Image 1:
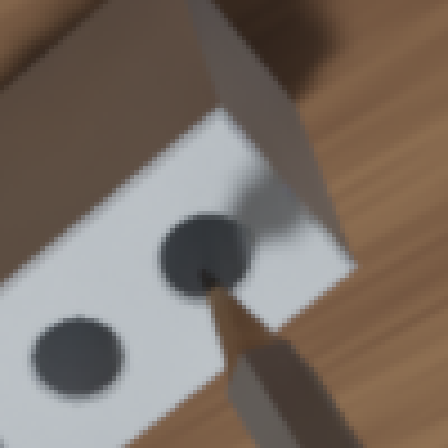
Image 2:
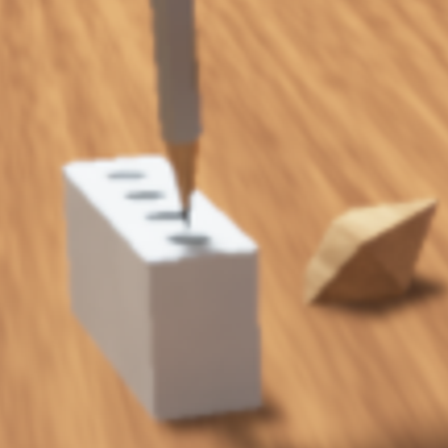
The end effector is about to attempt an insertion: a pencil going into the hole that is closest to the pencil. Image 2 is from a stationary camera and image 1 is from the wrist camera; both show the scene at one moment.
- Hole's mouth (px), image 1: [206, 259]
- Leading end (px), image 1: [203, 273]
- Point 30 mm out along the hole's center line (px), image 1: [253, 417]
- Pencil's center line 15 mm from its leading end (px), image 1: [246, 343]
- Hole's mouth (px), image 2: [189, 237]
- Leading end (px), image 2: [187, 228]
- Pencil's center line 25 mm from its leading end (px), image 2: [180, 125]
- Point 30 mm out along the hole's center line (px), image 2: [184, 106]
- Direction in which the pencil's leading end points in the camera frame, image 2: [0.01, 0.88, 0.47]
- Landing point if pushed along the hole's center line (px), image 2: [187, 236]
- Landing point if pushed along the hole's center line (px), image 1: [200, 264]

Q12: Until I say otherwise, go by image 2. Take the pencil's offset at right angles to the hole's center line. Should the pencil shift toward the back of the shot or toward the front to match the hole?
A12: Toward the front

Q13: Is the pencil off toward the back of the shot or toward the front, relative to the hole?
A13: Toward the back

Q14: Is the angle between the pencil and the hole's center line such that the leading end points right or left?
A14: Right

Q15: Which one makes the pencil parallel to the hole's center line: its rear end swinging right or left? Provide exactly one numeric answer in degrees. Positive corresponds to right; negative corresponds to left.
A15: 1.6

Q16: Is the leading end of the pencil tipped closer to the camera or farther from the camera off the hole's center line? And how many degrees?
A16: 8.8 degrees farther

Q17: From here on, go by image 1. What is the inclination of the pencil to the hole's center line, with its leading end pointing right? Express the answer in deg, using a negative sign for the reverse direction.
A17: -9.0

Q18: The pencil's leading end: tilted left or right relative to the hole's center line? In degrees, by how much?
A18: 9.0 degrees left
